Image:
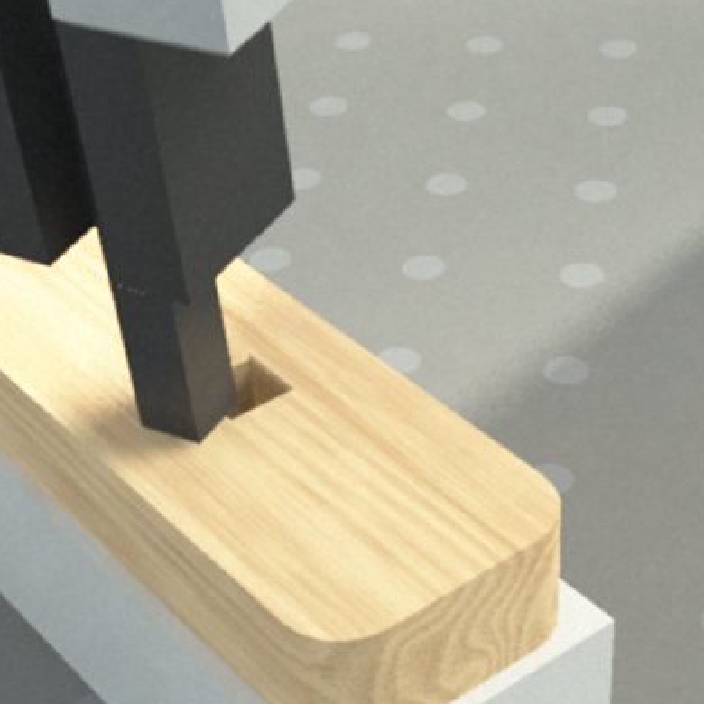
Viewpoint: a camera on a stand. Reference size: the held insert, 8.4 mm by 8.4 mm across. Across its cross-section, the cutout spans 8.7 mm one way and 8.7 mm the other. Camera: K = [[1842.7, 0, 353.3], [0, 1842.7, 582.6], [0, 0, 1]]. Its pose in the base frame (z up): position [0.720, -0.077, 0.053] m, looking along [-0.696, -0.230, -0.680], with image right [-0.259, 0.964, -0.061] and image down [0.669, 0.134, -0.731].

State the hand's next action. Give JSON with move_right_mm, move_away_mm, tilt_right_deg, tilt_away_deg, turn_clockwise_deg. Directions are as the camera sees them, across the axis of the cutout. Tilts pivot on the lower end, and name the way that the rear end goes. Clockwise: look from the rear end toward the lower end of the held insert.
{"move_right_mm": 6.4, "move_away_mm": 4.6, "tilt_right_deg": 2, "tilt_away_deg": 1, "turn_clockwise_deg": 22}

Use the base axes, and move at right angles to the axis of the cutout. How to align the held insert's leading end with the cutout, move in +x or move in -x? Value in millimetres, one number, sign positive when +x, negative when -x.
-7

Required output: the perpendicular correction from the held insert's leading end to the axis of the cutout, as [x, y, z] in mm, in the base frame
[-6.7, 4.0, 0.0]

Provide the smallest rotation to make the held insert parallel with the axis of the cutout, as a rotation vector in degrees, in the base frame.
[-2, -2, 0]

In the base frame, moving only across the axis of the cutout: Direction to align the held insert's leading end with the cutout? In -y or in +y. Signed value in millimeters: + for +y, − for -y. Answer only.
4

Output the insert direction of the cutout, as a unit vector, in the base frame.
[0.00, 0.00, -1.00]

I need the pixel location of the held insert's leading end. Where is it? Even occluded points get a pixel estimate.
[190, 414]

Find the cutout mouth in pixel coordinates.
[239, 387]

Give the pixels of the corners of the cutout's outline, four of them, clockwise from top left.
[189, 385], [248, 356], [290, 388], [230, 418]

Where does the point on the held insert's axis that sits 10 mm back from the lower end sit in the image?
[176, 347]

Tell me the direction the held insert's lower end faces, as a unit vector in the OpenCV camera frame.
[0.10, 0.71, 0.69]

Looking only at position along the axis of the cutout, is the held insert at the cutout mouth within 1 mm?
yes

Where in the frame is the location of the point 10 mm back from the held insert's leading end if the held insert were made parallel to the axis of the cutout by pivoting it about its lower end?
[179, 345]

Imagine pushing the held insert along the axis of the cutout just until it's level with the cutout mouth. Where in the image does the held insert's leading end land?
[190, 417]
